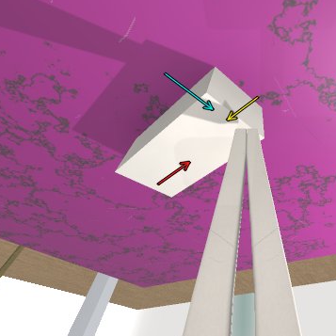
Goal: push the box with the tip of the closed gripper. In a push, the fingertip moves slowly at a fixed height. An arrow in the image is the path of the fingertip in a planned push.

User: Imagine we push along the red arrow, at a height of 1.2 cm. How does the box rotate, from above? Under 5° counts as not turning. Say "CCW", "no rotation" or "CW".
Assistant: CCW
